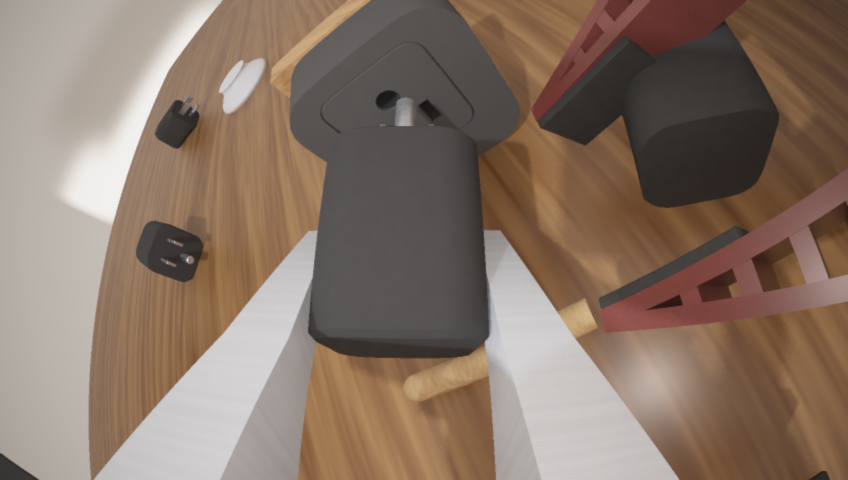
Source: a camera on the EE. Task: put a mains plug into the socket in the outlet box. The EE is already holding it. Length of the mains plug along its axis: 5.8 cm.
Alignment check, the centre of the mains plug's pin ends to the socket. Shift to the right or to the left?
Left
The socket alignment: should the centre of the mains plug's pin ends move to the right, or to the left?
Left
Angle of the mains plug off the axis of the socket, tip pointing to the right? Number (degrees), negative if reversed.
15
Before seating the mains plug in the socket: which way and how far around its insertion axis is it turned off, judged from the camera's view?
clockwise 33°
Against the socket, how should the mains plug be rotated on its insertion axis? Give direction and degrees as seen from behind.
Anticlockwise 33°
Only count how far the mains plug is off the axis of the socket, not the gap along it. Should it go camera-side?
No.
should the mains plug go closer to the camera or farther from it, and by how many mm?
farther from the camera, 1.4 mm
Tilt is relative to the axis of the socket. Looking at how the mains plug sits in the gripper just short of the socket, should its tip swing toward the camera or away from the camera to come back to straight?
Its tip should swing 8° away from the camera.
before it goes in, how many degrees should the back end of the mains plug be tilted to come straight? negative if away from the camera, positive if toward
+8°
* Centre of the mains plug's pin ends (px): (406, 118)
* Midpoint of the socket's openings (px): (401, 113)
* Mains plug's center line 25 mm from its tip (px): (404, 202)
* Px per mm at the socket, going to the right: 3.7
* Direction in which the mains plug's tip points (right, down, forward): [0.00, -0.92, 0.39]
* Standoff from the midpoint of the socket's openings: 4.4 mm
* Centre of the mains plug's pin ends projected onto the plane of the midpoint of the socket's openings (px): (403, 108)
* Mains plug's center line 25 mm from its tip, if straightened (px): (429, 188)
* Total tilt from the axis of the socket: 17°
